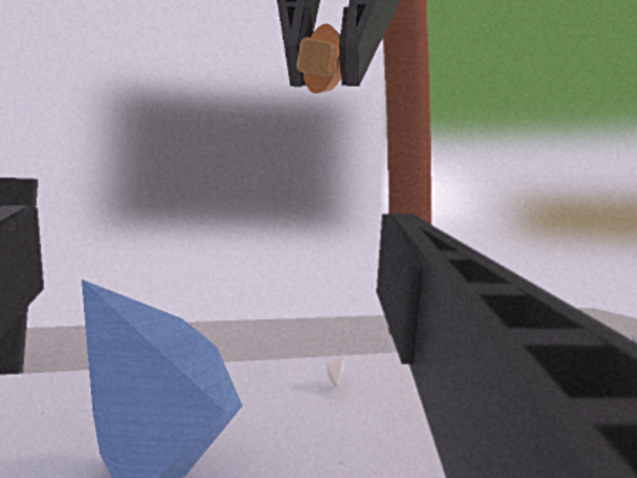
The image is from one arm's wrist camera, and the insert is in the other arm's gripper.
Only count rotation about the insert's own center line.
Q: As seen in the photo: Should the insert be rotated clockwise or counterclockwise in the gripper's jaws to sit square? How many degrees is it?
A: Counterclockwise, 11°
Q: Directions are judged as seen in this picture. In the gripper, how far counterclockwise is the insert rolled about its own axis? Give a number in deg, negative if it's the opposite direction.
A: -11
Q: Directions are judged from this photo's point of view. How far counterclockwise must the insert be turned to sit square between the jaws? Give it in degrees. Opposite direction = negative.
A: 11
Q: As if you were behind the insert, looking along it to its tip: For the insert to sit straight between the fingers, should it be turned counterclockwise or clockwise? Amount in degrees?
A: Clockwise, 11°
